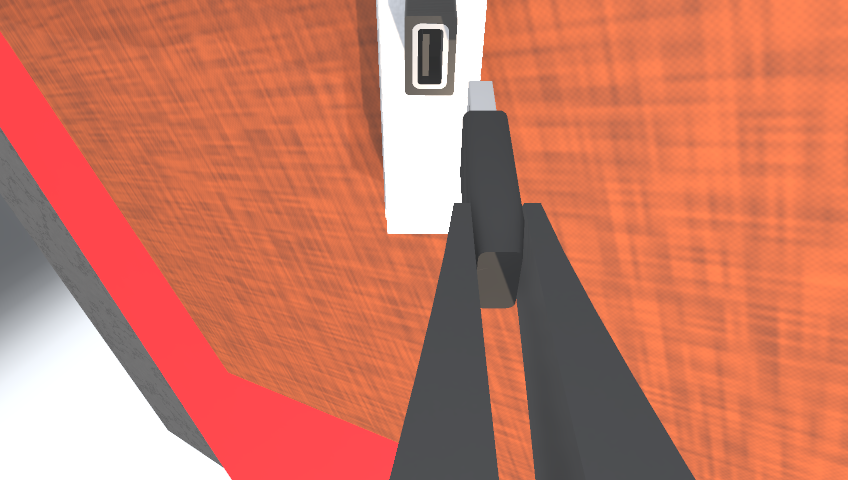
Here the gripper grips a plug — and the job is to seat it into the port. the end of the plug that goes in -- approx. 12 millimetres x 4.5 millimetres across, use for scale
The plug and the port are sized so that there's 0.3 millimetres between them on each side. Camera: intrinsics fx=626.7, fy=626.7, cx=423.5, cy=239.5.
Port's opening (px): (430, 57)
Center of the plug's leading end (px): (478, 107)
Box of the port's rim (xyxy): [417, 28, 443, 84]
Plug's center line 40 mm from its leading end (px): (494, 257)
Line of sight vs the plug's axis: 34°
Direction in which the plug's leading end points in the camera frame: [0.00, -0.71, 0.70]
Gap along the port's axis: 14 mm
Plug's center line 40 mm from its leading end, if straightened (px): (494, 257)
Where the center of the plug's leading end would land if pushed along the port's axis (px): (474, 68)
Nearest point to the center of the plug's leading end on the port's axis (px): (430, 95)
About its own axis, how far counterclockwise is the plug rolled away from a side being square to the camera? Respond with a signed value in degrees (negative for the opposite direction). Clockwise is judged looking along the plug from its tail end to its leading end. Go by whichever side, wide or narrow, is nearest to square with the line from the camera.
-9
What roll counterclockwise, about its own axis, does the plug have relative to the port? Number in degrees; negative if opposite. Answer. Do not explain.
+1
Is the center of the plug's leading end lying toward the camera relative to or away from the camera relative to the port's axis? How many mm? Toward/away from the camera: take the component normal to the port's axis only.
Away, 3 mm
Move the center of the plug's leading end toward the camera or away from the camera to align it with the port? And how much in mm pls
Toward, 3 mm
